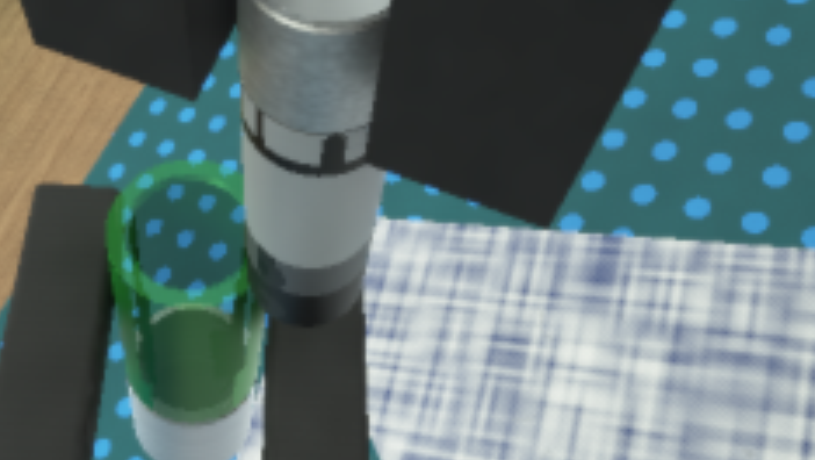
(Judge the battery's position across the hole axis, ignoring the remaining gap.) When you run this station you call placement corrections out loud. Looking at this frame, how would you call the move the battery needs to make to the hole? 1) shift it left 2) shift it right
1

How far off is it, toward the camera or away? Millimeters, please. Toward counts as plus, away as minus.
+4.7 mm

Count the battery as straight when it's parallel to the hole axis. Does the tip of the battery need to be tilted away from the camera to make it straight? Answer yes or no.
no

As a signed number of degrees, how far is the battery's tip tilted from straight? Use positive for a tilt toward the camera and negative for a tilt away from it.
-4°

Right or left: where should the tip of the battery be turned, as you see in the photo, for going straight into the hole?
left

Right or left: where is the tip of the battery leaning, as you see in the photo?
right

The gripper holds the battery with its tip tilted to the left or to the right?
The tip is tilted to the right.
